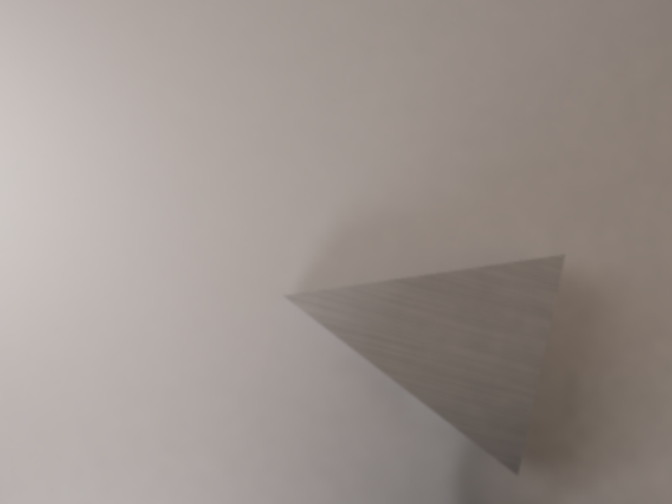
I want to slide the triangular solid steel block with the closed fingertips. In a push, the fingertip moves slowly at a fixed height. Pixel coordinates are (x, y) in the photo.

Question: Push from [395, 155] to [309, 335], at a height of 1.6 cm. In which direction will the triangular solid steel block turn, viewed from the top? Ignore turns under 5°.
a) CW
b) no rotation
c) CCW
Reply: c
